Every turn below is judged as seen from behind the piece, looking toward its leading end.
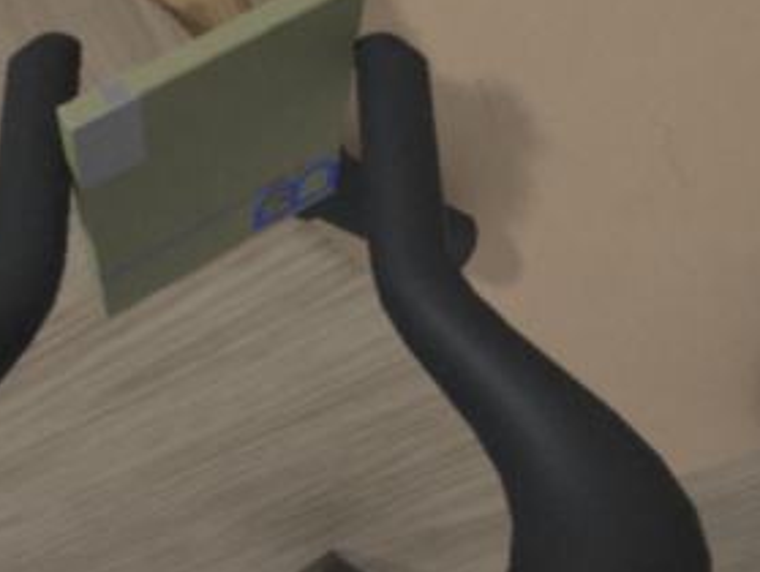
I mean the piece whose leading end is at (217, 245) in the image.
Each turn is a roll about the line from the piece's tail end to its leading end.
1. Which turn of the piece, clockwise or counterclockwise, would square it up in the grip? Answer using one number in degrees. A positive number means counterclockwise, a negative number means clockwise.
-32
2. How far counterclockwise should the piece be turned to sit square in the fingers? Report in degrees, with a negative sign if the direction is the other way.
-32
